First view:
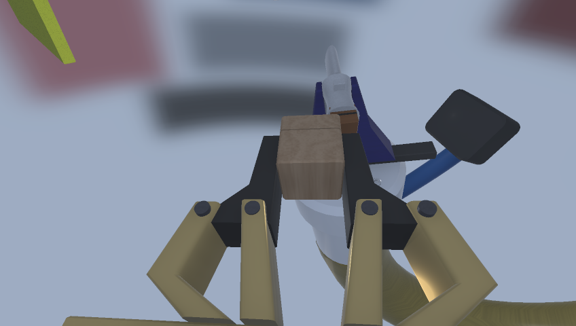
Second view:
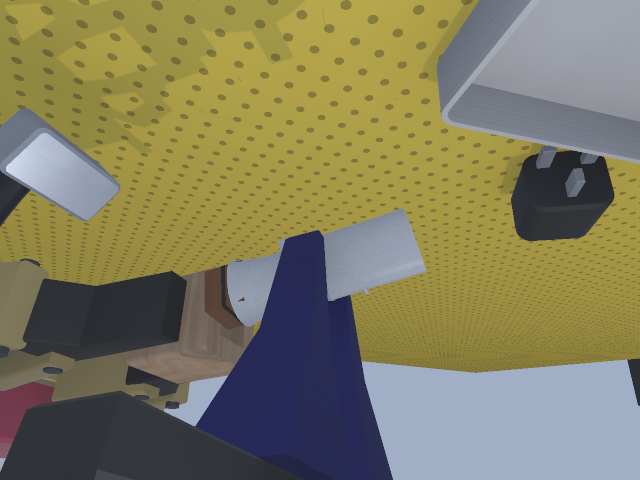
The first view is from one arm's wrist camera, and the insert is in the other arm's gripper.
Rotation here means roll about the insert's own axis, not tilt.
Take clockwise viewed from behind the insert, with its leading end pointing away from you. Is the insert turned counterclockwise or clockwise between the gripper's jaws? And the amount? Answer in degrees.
counterclockwise, 5°
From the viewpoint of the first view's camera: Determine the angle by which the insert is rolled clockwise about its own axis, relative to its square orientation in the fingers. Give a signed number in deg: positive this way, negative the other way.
5
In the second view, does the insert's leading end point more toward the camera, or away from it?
away
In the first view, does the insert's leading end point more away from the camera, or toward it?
toward
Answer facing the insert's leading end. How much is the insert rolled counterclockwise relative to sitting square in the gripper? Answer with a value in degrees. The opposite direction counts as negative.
-5
